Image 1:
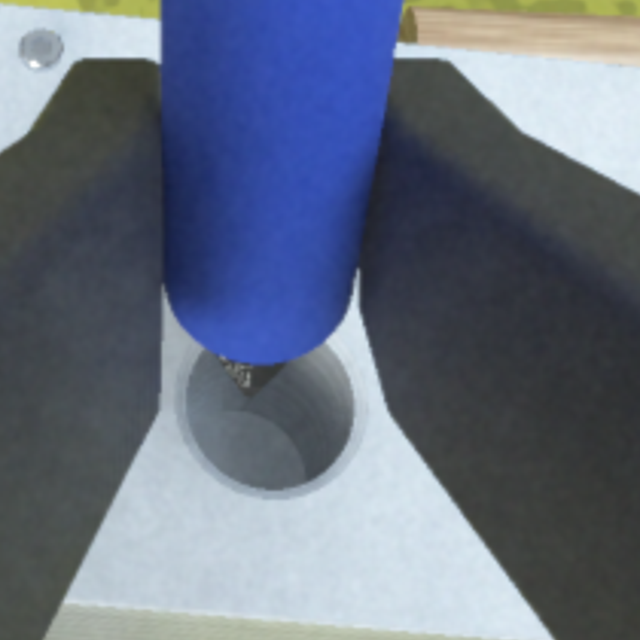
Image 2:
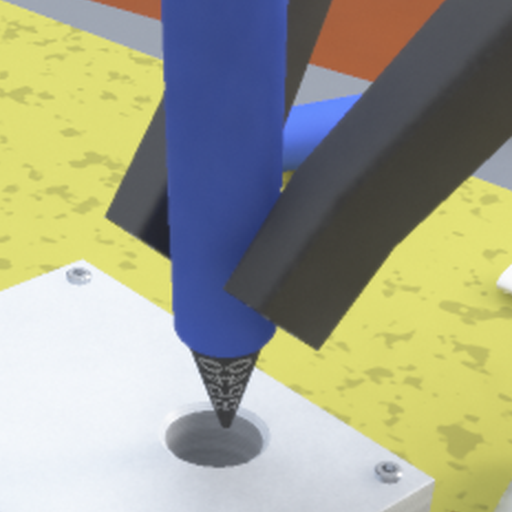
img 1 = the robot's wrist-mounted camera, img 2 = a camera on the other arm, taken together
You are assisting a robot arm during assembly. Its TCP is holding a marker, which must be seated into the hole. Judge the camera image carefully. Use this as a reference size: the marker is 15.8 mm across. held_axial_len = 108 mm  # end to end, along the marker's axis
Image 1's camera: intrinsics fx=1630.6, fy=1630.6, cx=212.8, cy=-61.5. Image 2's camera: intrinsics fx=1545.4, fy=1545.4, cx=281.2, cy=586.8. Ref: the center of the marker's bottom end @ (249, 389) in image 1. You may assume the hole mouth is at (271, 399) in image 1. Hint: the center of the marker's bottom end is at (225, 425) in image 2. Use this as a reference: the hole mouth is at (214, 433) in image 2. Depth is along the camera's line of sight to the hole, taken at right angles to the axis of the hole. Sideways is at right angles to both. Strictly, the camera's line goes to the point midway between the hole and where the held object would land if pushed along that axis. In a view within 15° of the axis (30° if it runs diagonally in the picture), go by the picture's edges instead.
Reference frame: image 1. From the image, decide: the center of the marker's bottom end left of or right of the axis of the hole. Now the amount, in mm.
2 mm left

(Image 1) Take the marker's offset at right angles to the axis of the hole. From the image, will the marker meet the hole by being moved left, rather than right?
No

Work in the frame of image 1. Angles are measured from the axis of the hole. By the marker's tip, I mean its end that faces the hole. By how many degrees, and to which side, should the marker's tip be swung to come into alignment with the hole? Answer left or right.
7 degrees, left

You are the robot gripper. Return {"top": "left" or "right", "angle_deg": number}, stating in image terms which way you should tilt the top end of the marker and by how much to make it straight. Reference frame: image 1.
{"top": "right", "angle_deg": 7}

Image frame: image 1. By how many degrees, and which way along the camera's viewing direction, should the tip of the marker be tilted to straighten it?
7° away from the camera

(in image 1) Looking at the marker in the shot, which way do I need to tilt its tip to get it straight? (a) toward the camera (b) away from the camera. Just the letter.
b
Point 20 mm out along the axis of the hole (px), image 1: (299, 334)
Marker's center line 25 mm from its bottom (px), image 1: (260, 256)
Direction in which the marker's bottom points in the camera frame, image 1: [-0.02, 0.64, 0.76]
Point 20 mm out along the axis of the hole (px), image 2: (220, 328)
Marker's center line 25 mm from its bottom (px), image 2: (225, 305)
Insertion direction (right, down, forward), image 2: [-0.08, 0.75, 0.66]
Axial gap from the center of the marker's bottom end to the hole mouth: 3 mm
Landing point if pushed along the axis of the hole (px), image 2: (224, 440)
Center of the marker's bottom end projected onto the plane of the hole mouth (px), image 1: (246, 398)
